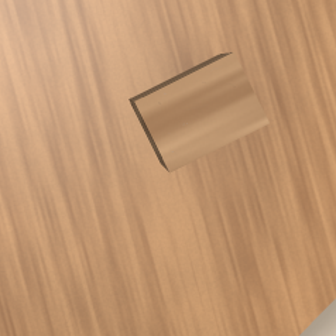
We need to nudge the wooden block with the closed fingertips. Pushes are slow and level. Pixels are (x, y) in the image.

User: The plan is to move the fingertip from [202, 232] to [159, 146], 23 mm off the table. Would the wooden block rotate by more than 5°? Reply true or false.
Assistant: true

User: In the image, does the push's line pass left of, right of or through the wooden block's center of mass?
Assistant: Left of it

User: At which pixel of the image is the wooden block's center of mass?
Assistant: [195, 110]

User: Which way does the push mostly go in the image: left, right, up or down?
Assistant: up
